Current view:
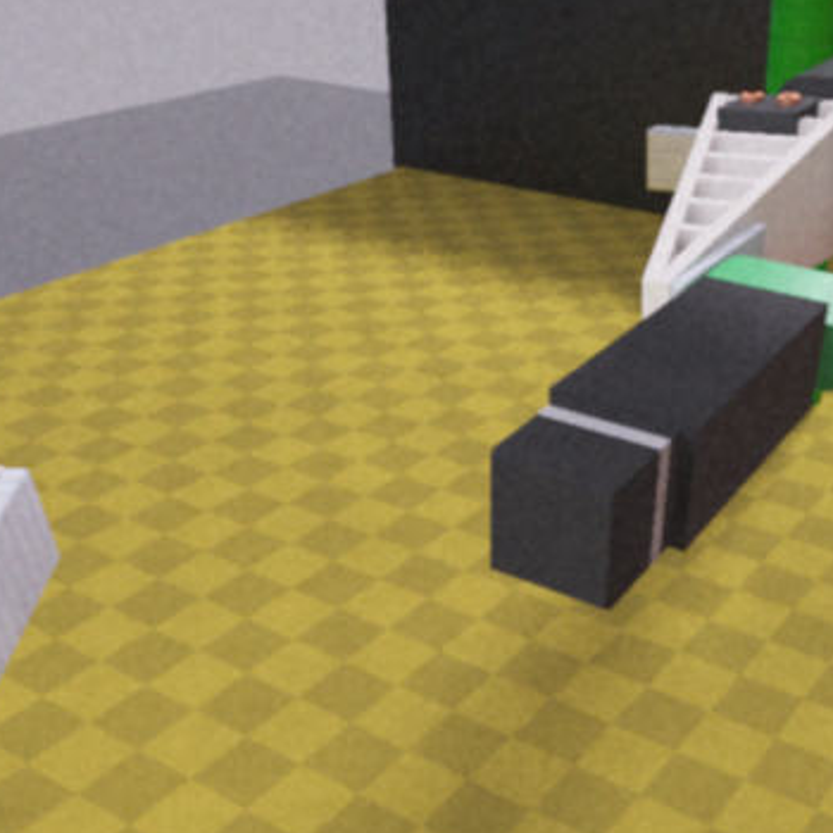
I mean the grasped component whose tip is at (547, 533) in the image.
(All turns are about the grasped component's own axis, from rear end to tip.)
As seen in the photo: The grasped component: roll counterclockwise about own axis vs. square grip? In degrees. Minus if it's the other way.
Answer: -5
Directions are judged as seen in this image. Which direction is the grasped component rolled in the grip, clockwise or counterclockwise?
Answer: clockwise
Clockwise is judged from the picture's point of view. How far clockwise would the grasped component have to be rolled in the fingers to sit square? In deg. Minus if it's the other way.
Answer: -5
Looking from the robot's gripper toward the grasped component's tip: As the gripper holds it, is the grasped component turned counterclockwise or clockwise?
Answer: counterclockwise
